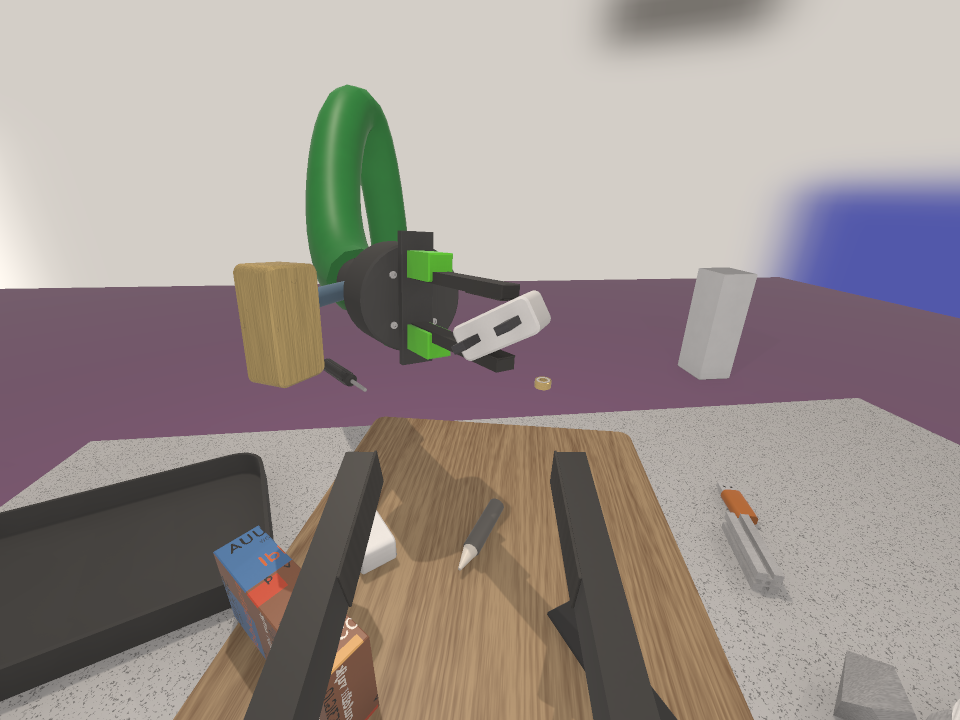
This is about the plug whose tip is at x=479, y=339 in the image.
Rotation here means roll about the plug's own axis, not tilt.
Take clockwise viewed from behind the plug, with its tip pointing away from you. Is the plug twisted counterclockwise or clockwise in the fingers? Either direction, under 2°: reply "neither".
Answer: clockwise
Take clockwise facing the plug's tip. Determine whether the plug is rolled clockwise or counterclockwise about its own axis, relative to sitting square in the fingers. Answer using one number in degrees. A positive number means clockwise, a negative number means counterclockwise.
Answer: -30
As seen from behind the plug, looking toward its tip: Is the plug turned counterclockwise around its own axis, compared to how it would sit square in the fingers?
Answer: no
